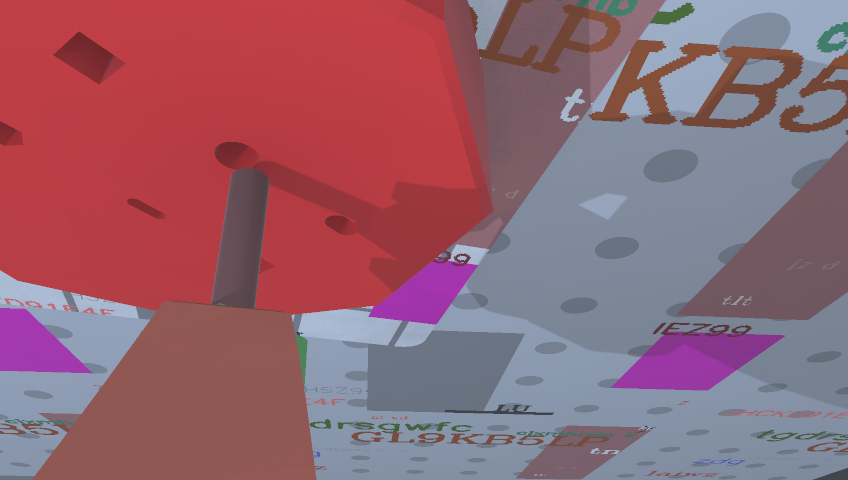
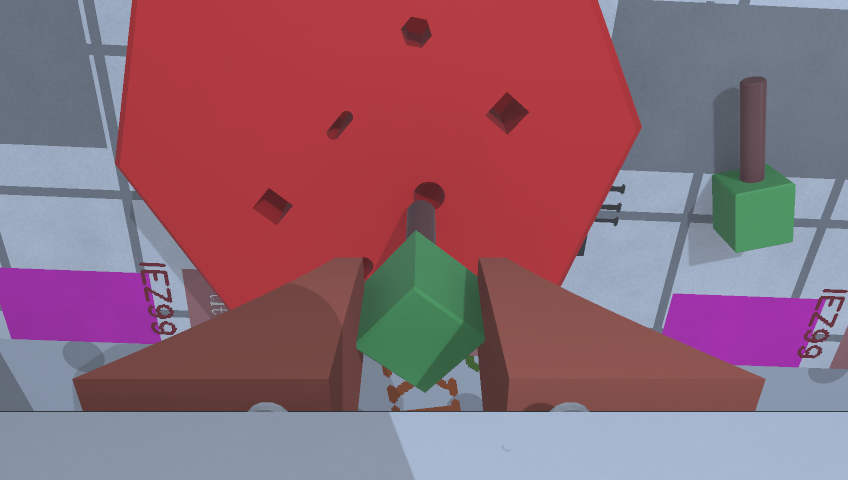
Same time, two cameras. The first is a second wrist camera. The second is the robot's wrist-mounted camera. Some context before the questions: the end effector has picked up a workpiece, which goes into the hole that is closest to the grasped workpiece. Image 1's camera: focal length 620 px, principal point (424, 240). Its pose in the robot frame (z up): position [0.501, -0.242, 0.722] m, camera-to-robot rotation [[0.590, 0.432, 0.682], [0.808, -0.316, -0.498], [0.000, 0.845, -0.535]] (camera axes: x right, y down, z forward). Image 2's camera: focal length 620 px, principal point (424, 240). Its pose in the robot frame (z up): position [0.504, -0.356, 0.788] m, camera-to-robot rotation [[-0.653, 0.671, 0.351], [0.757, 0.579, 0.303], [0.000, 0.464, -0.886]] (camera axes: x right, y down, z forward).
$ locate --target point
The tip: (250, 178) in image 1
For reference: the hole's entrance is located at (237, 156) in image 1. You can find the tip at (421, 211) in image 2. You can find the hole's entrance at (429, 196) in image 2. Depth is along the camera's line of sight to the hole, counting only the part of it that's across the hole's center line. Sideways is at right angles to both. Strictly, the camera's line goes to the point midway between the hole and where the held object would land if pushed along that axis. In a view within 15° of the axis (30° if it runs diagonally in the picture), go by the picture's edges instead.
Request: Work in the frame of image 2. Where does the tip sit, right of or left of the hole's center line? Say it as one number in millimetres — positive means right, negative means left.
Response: -1.9
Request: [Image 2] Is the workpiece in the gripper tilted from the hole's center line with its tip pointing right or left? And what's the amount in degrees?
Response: 0°
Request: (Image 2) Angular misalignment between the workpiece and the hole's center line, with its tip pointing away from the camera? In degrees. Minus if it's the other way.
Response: -2
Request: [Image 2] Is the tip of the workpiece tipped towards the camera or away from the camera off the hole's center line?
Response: towards
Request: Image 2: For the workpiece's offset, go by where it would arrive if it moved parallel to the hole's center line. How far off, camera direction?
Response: 2.6 mm too far from the camera.
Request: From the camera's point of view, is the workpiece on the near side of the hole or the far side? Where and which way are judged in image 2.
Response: The far side.
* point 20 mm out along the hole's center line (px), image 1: (216, 256)
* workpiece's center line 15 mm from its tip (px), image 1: (240, 252)
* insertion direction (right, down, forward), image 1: [0.00, -0.84, 0.54]
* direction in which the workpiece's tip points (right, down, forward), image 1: [-0.04, -0.85, 0.53]
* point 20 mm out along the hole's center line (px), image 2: (429, 234)
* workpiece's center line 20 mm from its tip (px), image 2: (420, 255)
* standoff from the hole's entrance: 2.9 mm
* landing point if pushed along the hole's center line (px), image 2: (421, 206)
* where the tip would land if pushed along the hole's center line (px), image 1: (253, 165)
